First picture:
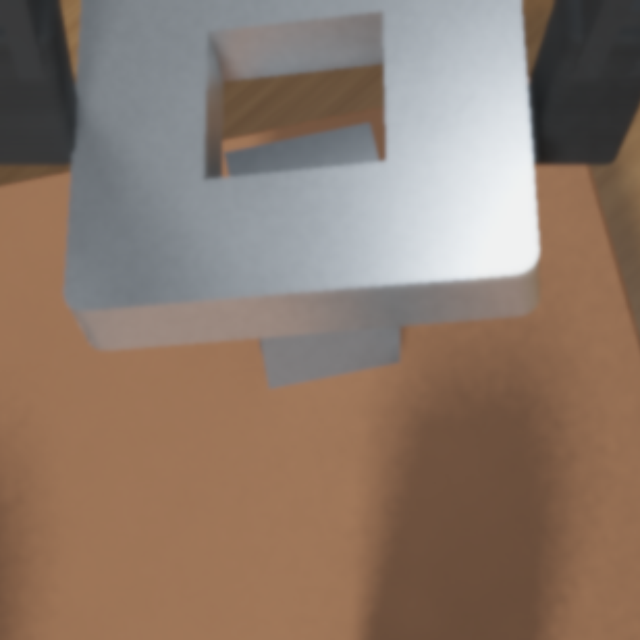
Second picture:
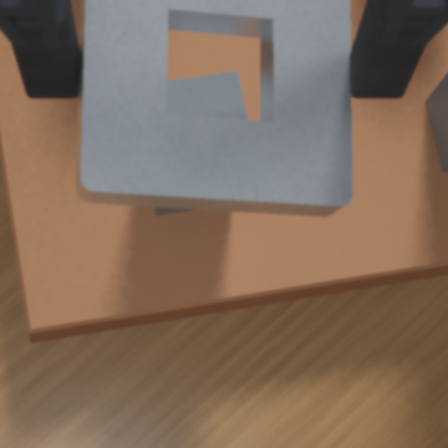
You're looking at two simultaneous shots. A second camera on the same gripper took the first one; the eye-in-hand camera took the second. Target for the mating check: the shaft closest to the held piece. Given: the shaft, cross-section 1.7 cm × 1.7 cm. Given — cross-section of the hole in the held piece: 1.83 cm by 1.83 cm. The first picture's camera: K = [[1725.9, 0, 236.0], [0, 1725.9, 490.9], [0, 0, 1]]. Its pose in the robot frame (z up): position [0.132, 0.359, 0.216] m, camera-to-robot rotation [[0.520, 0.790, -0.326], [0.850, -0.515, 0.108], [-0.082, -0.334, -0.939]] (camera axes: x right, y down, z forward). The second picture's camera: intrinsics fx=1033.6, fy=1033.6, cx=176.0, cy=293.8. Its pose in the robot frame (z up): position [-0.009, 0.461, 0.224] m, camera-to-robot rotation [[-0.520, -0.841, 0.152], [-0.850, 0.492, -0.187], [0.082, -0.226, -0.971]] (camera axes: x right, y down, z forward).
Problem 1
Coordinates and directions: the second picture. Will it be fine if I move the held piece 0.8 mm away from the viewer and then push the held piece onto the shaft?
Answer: No. That move goes the wrong way. Tilt the held piece's rear end 7 degrees to the left and 3 degrees away from the viewer, pivoting on its lower end. Roll it 11 degrees anticlockwise, as seen from its rear end. Shift the held piece 0.8 mm toward the viewer. Then slide it straight on.
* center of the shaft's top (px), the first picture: (311, 201)
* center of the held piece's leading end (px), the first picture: (307, 143)
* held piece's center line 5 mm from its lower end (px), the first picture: (299, 114)
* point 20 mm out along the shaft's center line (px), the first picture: (303, 105)
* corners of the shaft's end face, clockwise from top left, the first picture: (224, 152), (369, 122), (401, 252), (251, 282)
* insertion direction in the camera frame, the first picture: [0.08, 0.33, 0.94]
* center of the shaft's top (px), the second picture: (202, 118)
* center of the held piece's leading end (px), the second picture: (209, 82)
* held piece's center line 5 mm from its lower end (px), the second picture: (216, 72)
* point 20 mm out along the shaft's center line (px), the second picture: (214, 72)
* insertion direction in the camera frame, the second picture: [-0.08, 0.23, 0.97]
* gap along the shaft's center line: 14.0 mm
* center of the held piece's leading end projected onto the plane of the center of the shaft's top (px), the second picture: (201, 114)
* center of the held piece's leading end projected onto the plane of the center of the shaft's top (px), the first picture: (312, 207)
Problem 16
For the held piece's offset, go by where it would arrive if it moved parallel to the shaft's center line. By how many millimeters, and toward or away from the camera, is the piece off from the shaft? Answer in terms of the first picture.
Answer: 0.8 mm toward the camera.
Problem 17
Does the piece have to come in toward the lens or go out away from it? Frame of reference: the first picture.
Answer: out
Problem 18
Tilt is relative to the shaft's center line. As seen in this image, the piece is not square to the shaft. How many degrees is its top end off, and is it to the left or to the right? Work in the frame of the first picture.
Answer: 6 degrees, to the left
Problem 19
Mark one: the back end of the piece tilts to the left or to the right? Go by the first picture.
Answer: left
